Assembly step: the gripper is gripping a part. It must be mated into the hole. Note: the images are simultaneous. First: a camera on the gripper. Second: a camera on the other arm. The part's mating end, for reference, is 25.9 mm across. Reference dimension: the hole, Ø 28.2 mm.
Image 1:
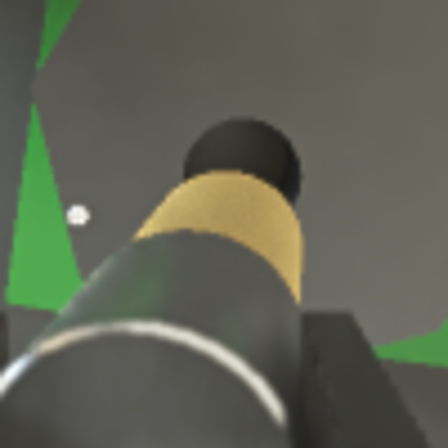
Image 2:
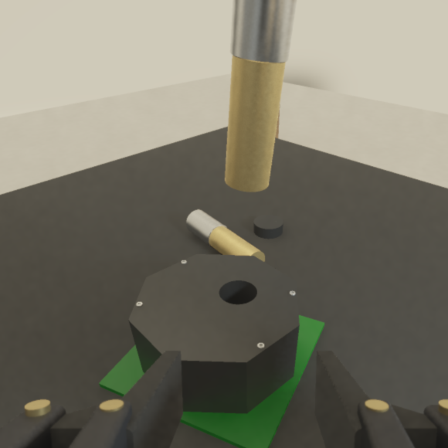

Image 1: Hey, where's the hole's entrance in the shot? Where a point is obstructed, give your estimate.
[242, 177]
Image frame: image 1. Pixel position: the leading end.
[225, 247]
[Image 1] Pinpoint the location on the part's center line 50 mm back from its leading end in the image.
[198, 317]
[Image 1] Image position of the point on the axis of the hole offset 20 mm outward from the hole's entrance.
[246, 190]
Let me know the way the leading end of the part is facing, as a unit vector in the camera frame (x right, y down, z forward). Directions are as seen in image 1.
[0.11, -0.09, 0.99]
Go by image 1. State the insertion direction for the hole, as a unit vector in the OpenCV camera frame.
[0.00, -0.10, 0.99]
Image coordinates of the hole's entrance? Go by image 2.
[238, 292]
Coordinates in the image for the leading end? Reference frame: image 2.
[246, 181]
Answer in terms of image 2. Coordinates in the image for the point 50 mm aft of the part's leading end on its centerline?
[256, 88]
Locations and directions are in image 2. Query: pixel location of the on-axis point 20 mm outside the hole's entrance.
[237, 269]
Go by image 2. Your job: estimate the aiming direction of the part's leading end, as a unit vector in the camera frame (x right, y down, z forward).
[-0.11, 0.74, 0.66]
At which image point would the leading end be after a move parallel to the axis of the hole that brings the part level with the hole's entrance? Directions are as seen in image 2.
[247, 293]
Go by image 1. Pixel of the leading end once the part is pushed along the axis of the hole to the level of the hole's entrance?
[212, 178]
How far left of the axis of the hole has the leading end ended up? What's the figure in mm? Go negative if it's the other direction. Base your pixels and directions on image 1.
7
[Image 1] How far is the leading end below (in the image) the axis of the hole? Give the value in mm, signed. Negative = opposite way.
0
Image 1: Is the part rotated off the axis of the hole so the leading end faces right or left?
right
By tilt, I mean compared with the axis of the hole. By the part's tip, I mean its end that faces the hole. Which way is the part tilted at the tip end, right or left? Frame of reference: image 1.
Right
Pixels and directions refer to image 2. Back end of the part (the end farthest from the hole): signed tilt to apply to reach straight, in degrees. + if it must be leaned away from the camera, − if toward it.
2.3°
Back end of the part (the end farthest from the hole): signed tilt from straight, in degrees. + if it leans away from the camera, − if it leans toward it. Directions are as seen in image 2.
-2.3°
